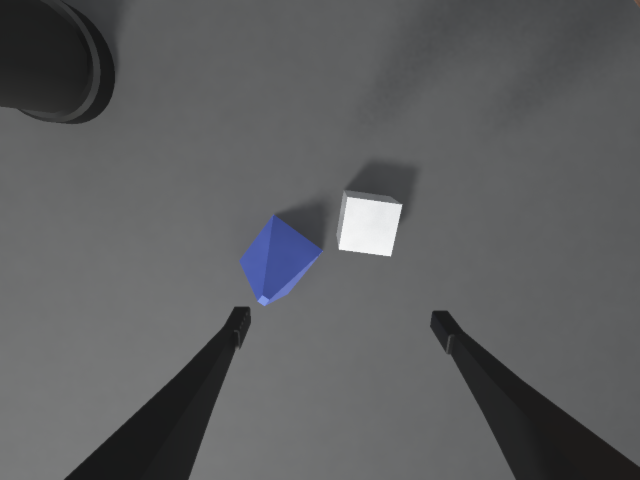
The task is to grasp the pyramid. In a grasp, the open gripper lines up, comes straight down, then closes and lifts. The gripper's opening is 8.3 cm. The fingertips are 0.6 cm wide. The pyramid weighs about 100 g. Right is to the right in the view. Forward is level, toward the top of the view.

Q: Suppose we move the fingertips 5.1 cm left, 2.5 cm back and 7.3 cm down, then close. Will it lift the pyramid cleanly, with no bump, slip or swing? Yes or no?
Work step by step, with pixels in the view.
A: Open fingertips: (205, 291) and (320, 293)
Their height above the table: 7.8 cm
Way in: clear.
The fingers overlap it by 1.2 cm from their tips.
Width at the pads: 1.7 cm
Once gripped, the pads press on it about 20° from head-on.
Weight: about 100 g
Center of mass: (277, 265), 0.0 cm horizontally from the middle of where it's gripped
The pads can hold that.
Answer: Yes

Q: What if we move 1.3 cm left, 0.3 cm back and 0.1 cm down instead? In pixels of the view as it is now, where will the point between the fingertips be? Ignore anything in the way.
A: (313, 321)

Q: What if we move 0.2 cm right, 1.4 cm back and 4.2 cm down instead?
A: (339, 300)

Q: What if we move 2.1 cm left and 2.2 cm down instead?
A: (298, 294)

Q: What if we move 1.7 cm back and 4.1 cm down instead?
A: (336, 305)
